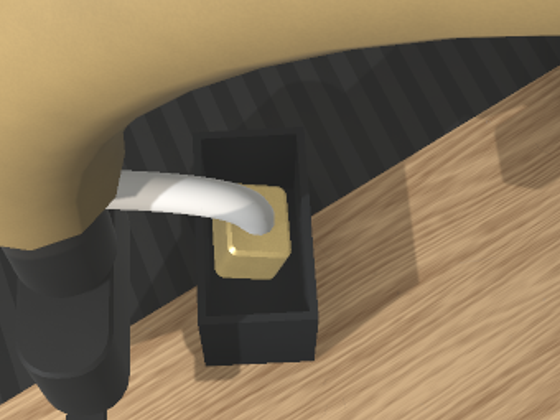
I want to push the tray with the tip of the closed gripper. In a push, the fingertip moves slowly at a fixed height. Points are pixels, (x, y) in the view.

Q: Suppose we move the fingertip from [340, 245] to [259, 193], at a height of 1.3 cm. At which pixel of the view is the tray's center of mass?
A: [254, 251]

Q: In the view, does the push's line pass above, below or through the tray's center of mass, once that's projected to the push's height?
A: Above it

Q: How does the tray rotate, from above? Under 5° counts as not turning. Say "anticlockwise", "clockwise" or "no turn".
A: anticlockwise
